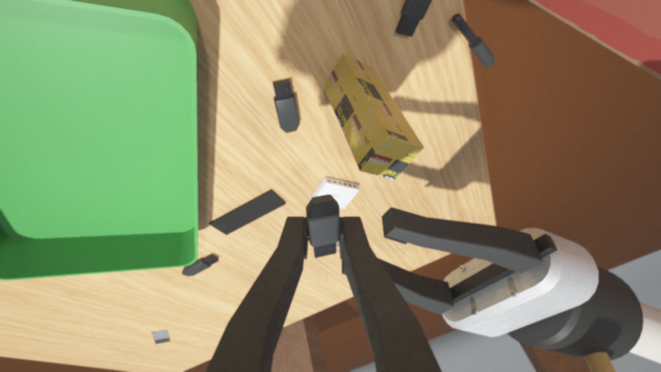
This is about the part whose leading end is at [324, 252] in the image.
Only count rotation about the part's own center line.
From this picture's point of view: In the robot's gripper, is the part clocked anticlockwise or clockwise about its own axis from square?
anticlockwise
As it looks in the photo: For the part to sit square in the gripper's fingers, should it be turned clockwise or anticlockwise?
clockwise
